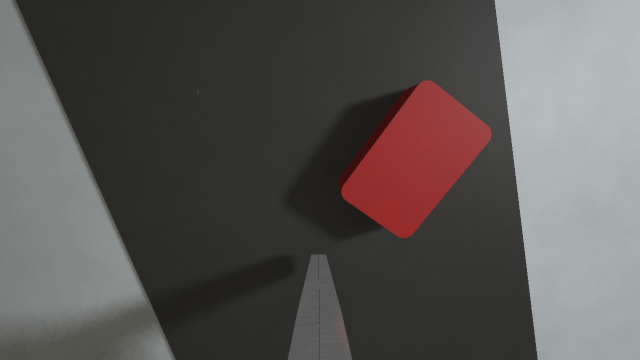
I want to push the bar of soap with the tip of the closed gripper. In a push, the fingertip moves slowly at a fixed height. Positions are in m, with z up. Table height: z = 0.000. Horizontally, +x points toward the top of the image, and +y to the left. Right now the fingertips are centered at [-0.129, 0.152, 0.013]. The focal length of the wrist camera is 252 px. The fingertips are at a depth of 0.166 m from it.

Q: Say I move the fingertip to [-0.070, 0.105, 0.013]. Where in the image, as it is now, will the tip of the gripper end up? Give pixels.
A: [394, 175]

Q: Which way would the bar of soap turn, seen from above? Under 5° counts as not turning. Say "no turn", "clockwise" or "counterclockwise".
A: no turn

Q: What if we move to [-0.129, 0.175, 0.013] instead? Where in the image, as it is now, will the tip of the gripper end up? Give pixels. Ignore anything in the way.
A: [284, 263]
